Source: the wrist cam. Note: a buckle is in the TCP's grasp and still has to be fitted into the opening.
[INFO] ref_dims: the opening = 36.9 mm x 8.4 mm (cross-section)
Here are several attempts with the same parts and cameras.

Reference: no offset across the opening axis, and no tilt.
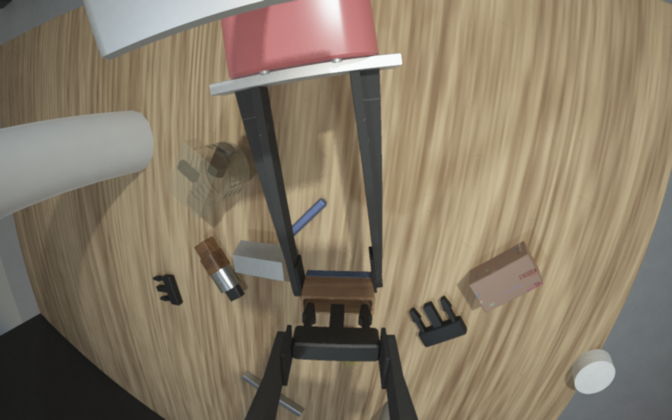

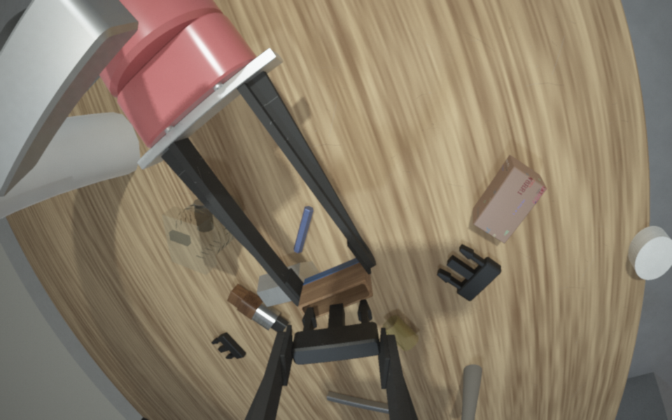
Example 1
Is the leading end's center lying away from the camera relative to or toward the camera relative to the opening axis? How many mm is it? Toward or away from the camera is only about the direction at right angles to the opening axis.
away, 3.2 mm
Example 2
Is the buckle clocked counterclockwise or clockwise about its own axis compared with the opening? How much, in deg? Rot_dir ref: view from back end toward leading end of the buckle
clockwise, 15°
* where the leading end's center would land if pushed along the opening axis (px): (337, 307)
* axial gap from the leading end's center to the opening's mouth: 1.7 mm

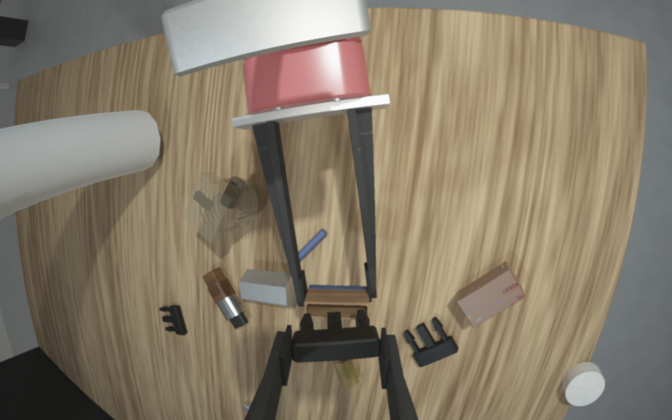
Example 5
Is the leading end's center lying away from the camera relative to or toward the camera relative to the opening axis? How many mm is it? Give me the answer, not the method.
toward, 6.9 mm
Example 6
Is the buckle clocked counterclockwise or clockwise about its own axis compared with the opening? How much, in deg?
counterclockwise, 5°
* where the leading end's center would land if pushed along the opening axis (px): (335, 300)
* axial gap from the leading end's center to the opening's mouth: 24.0 mm

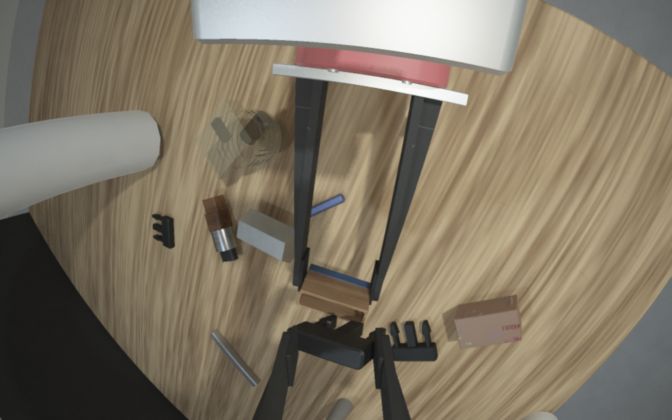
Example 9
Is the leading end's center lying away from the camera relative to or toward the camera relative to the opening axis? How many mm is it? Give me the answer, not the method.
away, 1.2 mm
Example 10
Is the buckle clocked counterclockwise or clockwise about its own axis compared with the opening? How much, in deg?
counterclockwise, 16°
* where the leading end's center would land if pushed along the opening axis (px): (358, 314)
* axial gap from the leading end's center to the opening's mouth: 11.5 mm

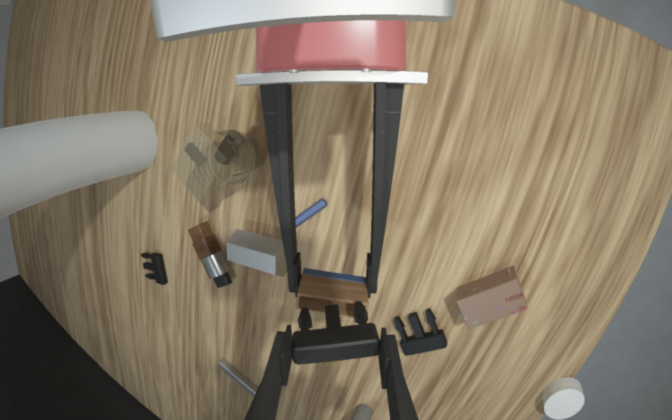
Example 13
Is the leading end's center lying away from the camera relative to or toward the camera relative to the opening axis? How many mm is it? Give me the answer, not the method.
toward, 2.5 mm
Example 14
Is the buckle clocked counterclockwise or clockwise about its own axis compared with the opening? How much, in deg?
counterclockwise, 14°
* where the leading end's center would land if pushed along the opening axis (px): (332, 303)
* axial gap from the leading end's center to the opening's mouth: 6.8 mm

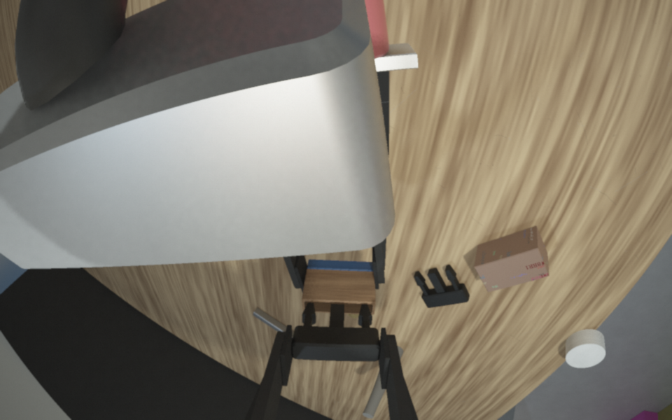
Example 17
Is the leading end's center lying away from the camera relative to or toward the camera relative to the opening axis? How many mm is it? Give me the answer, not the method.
toward, 2.9 mm
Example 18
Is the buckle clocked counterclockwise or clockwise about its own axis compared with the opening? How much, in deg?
0°
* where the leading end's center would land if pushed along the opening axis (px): (337, 304)
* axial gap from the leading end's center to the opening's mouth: 3.2 mm

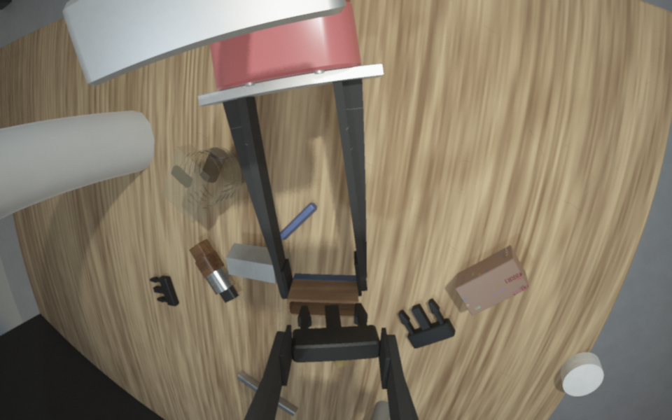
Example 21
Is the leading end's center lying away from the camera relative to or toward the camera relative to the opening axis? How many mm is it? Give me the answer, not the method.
toward, 4.7 mm
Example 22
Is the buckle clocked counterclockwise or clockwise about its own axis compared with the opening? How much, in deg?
counterclockwise, 2°
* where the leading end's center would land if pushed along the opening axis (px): (332, 302)
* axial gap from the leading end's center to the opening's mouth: 7.4 mm
